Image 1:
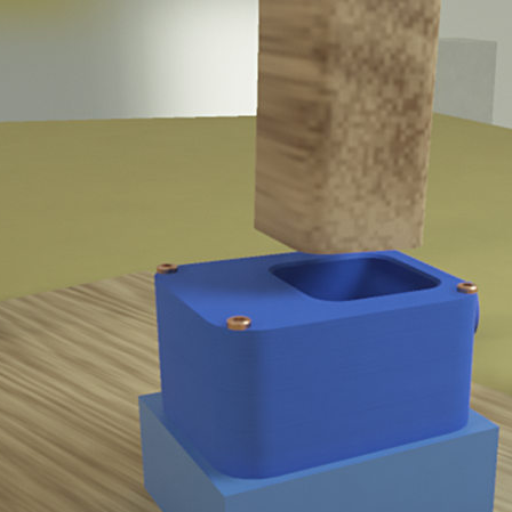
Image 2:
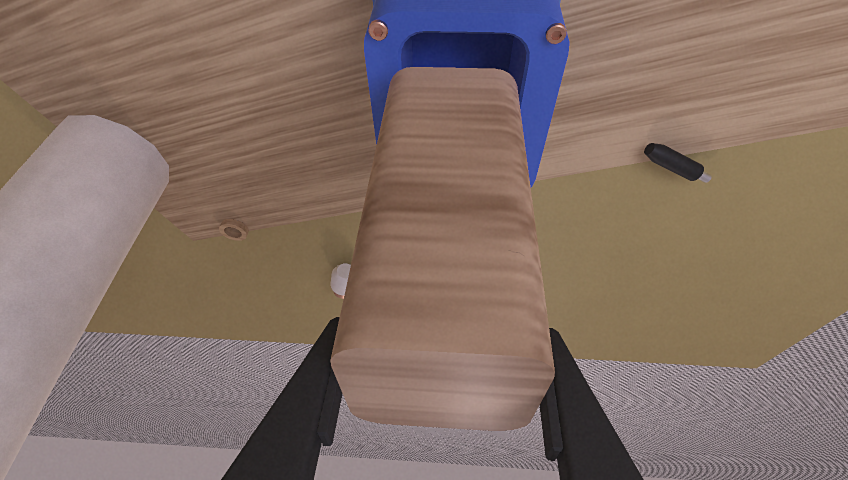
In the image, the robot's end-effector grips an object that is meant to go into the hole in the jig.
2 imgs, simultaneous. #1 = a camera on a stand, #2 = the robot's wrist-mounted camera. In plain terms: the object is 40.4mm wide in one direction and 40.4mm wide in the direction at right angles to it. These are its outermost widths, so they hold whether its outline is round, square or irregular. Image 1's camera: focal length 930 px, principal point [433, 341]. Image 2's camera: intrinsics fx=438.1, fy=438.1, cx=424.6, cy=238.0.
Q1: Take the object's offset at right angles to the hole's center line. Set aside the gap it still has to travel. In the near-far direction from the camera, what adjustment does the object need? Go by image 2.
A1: Move it nearer the camera.

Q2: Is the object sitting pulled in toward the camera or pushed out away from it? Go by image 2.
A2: Pushed out away from the camera, 4 mm.

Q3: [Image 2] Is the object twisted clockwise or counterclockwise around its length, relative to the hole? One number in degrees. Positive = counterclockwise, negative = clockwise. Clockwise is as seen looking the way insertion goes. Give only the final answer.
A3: 0

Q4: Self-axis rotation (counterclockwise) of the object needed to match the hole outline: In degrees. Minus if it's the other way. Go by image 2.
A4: 0

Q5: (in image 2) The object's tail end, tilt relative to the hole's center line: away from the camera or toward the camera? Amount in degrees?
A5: Toward, 3 degrees

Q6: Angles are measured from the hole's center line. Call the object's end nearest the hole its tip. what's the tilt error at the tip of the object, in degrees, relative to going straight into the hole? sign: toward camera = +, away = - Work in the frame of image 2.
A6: -3°
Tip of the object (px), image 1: [337, 235]
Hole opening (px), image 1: [354, 275]
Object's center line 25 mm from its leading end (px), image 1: [341, 149]
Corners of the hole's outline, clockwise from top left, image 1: [262, 266], [378, 252], [449, 285], [324, 303]
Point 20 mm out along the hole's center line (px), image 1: [355, 209]
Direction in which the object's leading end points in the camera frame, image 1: [-0.08, 0.94, 0.32]
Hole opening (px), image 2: [461, 92]
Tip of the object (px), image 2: [451, 124]
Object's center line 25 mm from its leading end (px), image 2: [449, 173]
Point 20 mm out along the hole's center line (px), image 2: [460, 129]
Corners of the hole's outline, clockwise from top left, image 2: [399, 33], [530, 36], [511, 140], [405, 136]
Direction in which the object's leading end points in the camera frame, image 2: [0.06, -0.76, 0.64]
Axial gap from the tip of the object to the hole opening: 12 mm
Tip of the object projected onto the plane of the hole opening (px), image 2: [452, 102]
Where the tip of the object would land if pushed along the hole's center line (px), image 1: [336, 274]

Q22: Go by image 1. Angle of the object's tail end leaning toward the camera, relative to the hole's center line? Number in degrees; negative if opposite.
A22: -1
